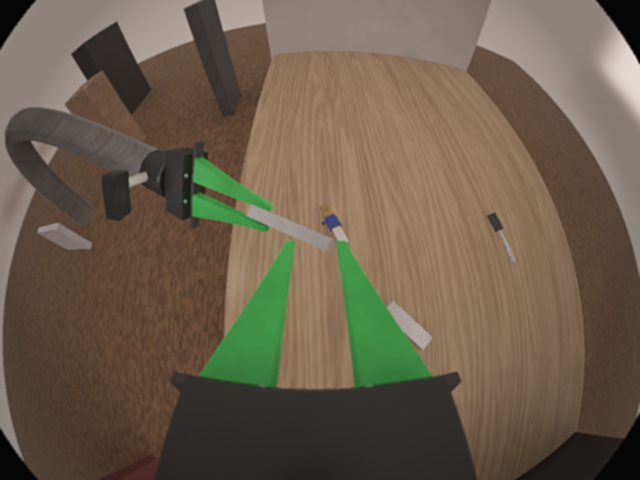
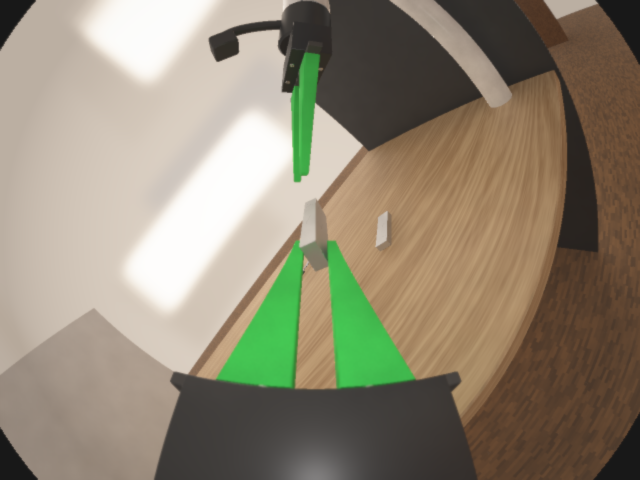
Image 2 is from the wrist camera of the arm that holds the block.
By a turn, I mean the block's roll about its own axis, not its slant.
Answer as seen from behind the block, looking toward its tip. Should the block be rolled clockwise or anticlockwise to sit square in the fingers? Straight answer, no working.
Clockwise
